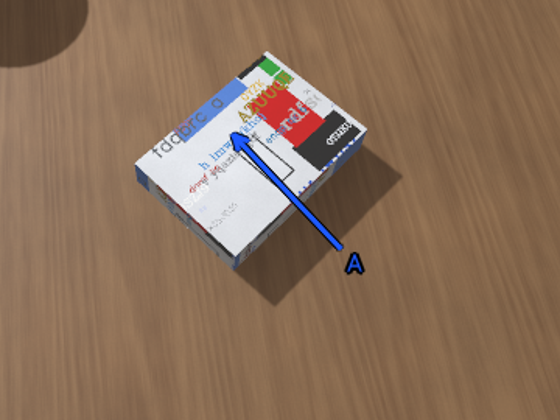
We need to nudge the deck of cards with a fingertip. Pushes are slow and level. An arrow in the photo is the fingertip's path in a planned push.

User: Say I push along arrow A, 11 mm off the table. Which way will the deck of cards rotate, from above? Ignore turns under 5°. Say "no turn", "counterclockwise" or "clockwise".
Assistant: no turn
